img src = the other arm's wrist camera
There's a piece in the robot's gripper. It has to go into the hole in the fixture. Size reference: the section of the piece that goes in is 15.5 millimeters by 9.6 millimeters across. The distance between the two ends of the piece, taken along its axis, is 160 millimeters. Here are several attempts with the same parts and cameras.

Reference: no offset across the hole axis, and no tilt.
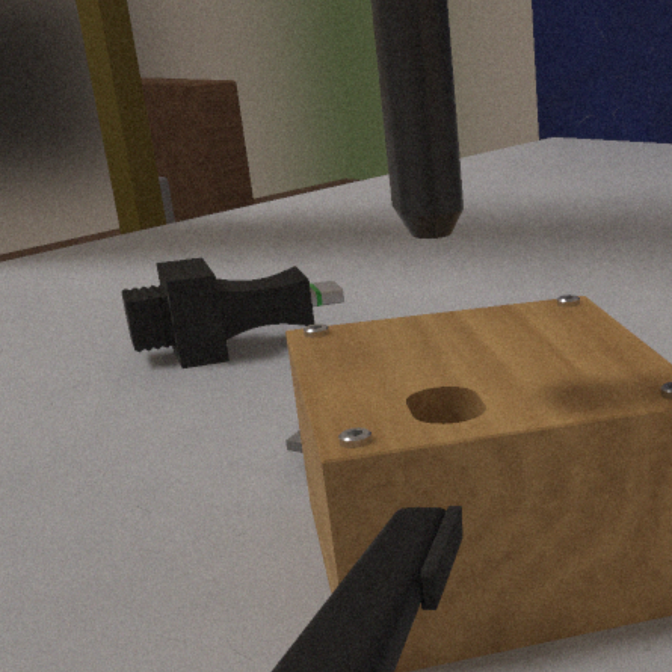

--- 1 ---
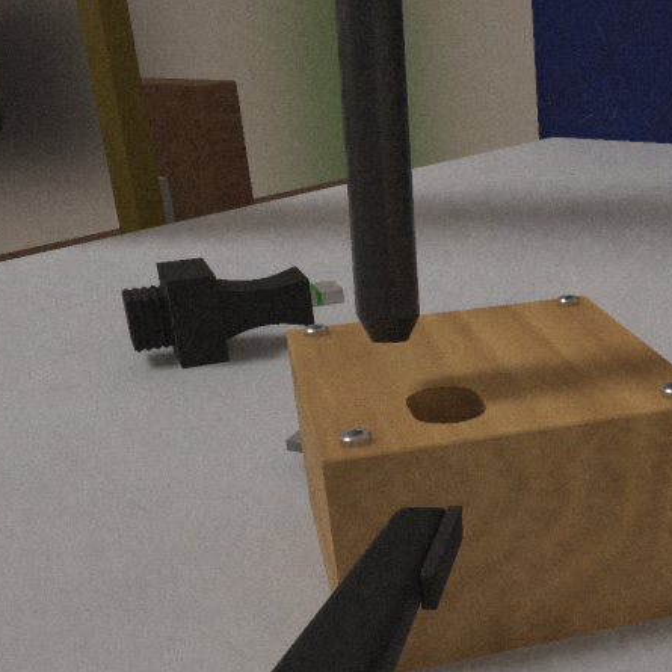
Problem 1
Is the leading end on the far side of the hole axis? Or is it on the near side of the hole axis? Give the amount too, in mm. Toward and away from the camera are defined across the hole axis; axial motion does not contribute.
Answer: far side, 6.3 mm

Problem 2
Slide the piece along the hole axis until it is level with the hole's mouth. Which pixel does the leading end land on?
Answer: (395, 395)

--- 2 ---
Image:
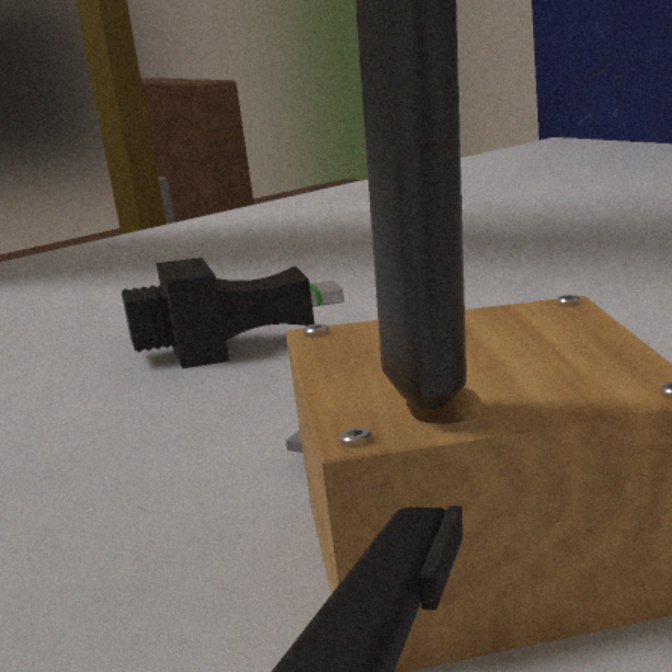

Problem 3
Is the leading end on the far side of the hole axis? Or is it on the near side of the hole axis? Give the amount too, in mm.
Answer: near side, 4.9 mm

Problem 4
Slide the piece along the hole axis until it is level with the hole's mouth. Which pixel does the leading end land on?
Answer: (426, 416)

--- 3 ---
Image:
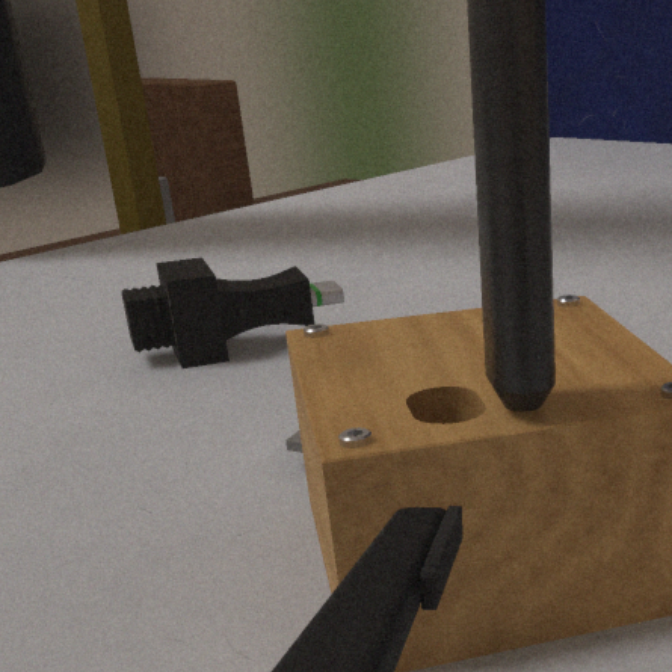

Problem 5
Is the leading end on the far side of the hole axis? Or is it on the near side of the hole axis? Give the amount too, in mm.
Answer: near side, 4.9 mm

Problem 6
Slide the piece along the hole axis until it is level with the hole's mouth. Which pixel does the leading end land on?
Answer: (521, 409)

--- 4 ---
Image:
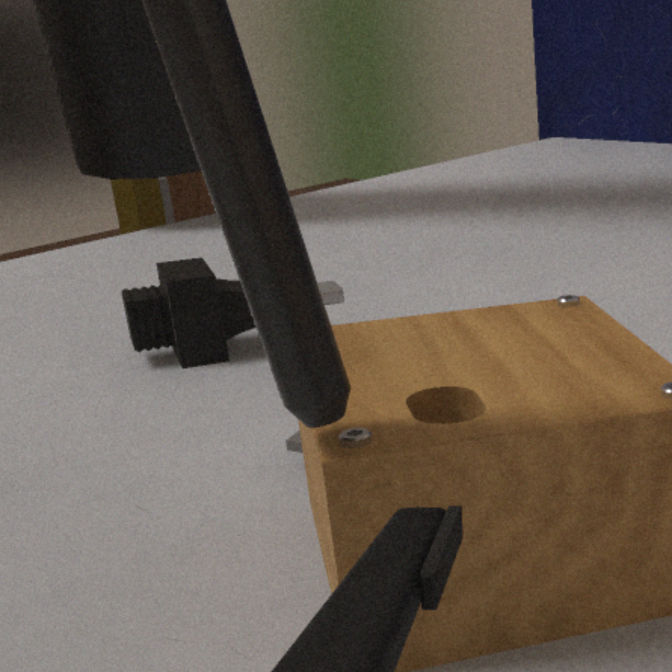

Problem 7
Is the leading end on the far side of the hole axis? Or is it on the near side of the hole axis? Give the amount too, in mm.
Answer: near side, 11.4 mm

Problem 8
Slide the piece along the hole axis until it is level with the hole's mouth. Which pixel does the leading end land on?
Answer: (327, 443)

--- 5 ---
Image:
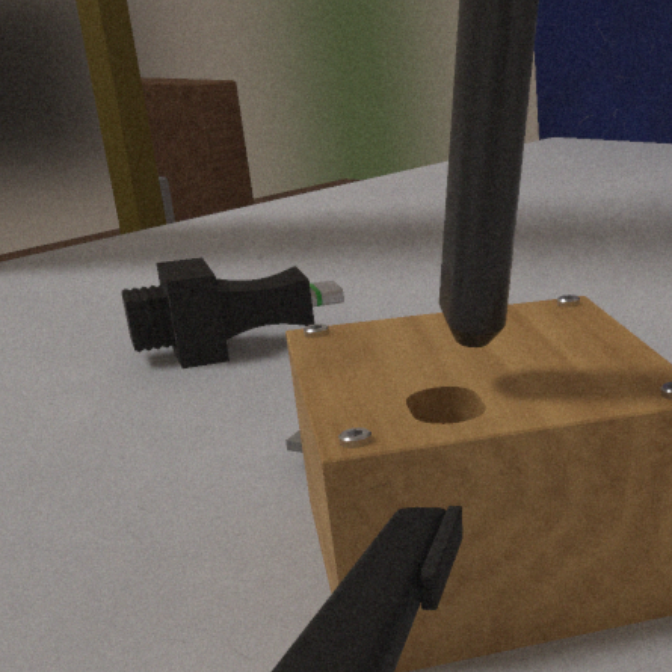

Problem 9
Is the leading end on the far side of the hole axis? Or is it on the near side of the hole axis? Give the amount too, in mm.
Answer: far side, 7.9 mm

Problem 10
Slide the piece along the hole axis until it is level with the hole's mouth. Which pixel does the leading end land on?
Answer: (474, 385)
